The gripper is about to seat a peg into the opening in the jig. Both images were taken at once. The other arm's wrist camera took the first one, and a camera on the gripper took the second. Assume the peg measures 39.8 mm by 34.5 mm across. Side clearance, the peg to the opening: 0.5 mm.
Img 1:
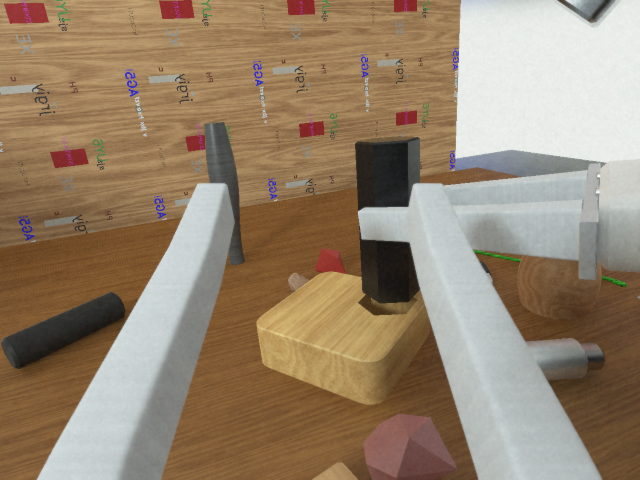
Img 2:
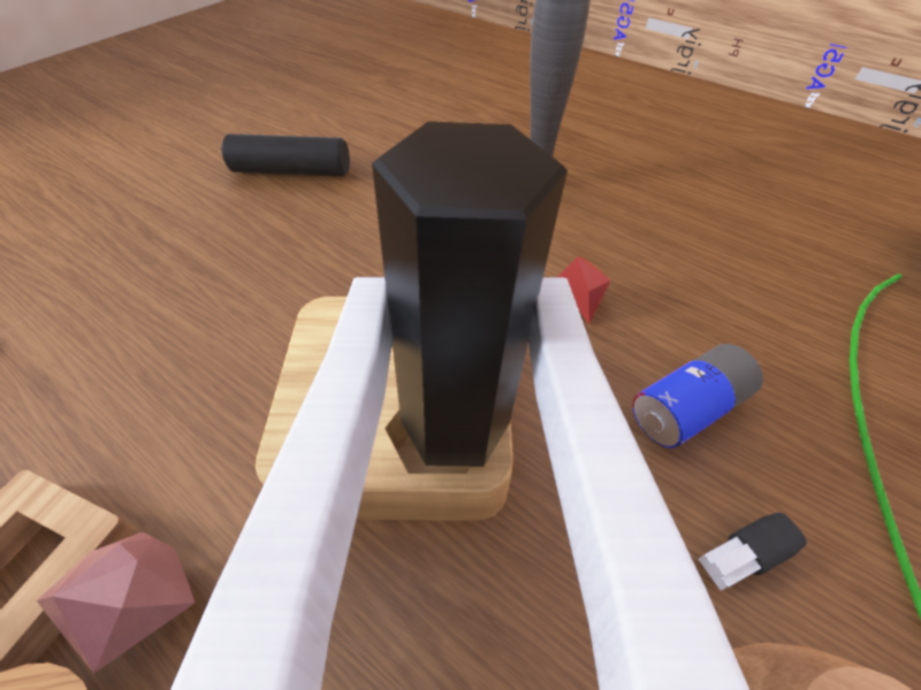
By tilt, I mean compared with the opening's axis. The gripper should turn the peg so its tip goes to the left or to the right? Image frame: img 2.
So the tip goes to the right.
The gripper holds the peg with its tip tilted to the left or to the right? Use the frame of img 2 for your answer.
The tip is tilted to the left.
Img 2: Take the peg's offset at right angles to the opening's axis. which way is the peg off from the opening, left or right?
right
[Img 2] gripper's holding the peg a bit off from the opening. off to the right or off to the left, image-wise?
to the right
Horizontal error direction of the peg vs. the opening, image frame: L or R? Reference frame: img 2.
R
